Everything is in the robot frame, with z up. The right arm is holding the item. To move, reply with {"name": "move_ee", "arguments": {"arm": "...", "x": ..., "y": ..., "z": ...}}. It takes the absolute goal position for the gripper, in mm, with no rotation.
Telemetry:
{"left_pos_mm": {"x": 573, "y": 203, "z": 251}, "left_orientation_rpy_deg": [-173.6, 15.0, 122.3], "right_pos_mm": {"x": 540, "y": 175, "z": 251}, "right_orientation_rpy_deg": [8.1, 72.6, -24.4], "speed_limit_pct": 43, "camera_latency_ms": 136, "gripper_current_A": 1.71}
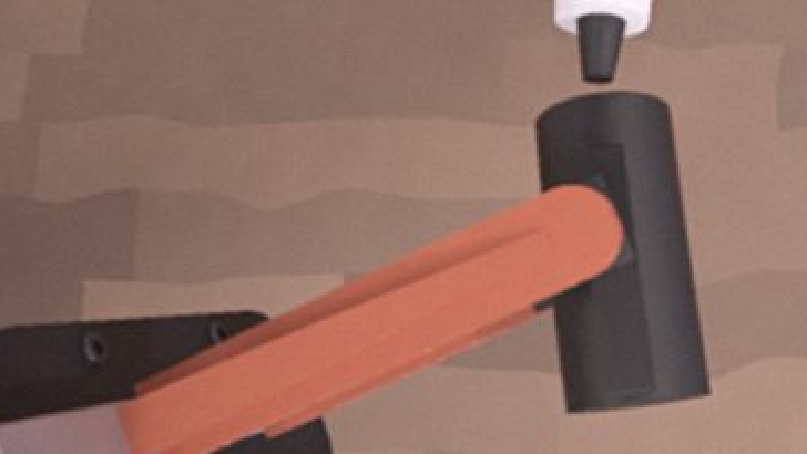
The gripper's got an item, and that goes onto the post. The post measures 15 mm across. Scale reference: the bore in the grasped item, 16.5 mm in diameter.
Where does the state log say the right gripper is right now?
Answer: {"x": 540, "y": 175, "z": 251}

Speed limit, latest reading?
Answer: 43%

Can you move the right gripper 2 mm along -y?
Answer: {"name": "move_ee", "arguments": {"arm": "right", "x": 540, "y": 173, "z": 251}}
